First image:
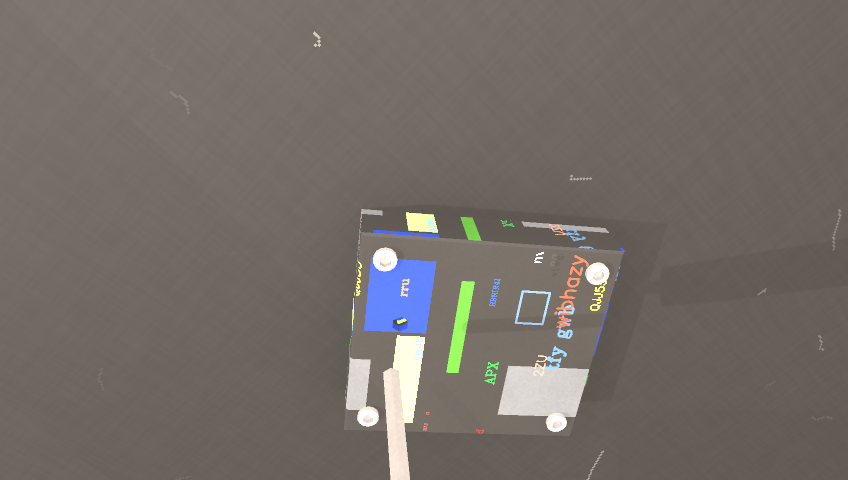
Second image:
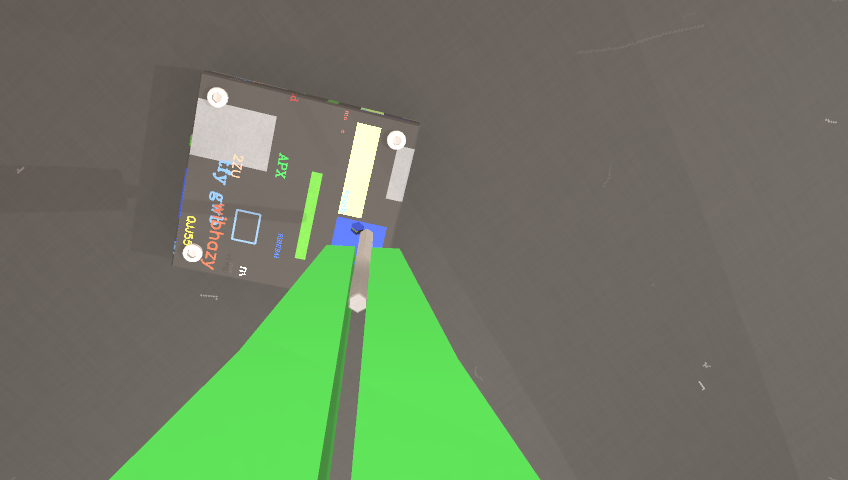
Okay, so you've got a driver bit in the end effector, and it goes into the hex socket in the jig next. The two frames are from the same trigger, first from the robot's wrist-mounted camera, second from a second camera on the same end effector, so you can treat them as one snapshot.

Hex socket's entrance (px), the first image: (400, 324)
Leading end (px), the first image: (391, 374)
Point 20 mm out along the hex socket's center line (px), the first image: (405, 381)
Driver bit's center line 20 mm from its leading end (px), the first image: (397, 449)
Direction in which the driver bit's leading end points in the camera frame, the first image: [-0.11, -0.46, 0.88]
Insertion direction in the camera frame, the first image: [-0.10, -0.43, 0.90]
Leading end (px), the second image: (366, 235)
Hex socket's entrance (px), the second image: (357, 228)
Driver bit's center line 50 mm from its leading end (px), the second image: (358, 297)
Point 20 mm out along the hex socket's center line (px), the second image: (354, 248)
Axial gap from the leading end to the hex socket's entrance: 14.8 mm
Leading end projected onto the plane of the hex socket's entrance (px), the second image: (367, 222)
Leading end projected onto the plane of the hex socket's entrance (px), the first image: (388, 332)
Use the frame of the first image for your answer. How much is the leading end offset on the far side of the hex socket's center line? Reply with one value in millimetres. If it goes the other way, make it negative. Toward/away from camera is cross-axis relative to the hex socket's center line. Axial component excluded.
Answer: 2.0
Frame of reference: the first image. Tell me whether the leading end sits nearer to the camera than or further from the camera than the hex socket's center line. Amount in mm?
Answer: Further, 2.0 mm
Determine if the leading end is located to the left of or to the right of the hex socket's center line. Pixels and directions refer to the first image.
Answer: Left
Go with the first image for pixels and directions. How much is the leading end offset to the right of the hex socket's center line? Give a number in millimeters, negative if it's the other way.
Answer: -2.8
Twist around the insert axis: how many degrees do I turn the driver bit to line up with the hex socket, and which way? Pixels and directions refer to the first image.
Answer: 10°, clockwise
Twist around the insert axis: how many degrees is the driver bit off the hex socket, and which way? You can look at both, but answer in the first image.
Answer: 10°, counterclockwise
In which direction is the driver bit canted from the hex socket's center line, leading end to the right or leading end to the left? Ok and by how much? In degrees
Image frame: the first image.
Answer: Left, 1°
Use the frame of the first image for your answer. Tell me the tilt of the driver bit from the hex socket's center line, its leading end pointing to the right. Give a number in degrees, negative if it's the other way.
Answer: -1
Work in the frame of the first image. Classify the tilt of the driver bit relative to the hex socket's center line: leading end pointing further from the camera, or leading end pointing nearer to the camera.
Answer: Nearer
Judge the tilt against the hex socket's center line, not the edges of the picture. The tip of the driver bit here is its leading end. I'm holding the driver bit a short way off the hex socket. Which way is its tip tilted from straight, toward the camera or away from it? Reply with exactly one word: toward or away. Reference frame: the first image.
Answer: toward
